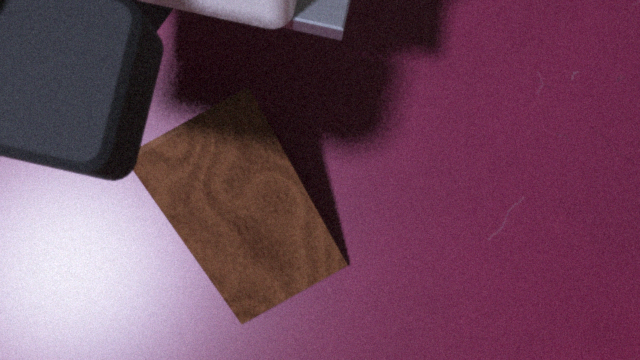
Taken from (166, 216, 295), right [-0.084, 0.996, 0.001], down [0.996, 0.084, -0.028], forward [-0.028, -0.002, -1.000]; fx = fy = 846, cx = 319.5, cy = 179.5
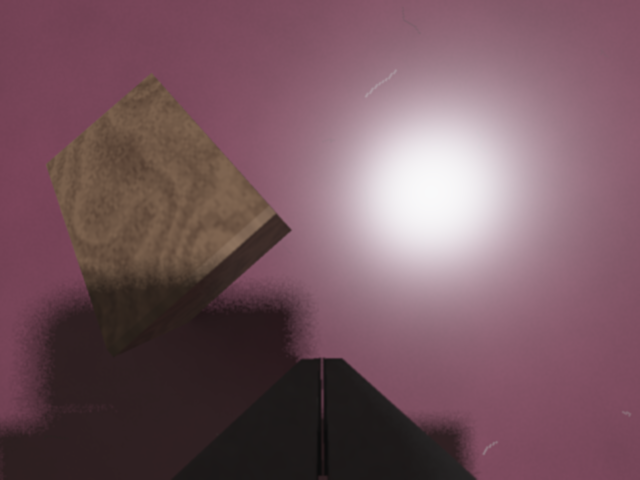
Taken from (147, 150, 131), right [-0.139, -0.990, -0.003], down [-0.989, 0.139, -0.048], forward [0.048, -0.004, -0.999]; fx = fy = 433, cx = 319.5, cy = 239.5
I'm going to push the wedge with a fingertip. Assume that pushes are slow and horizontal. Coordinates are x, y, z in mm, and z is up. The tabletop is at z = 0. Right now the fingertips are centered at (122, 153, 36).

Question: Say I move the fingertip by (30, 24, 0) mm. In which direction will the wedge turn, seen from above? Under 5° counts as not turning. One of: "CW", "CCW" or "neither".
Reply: neither

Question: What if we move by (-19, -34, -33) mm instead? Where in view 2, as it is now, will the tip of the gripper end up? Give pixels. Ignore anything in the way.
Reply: (449, 394)

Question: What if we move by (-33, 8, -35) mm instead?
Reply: (311, 460)

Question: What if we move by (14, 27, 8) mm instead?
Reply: (176, 334)

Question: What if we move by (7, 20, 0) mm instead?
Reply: (225, 354)
